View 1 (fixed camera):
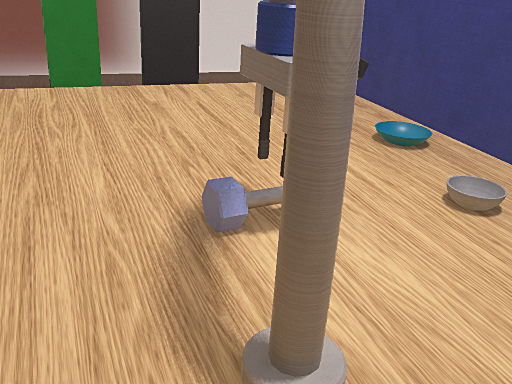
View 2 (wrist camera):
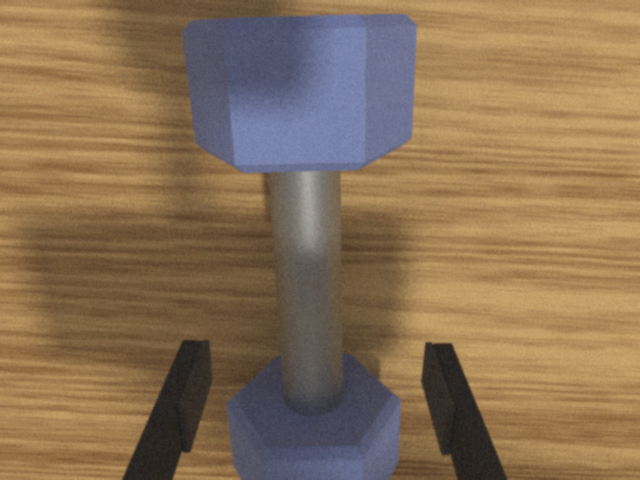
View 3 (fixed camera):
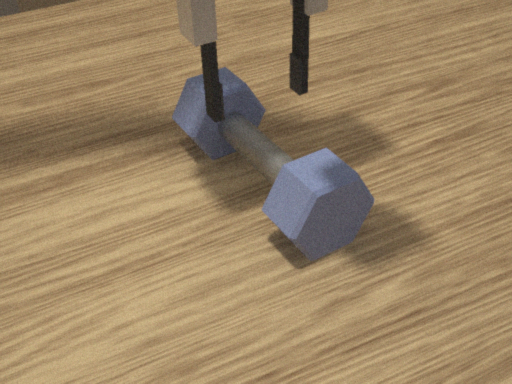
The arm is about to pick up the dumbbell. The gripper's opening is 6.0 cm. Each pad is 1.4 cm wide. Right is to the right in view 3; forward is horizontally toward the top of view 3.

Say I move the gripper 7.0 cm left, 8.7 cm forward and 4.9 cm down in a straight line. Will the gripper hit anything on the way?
Yes.
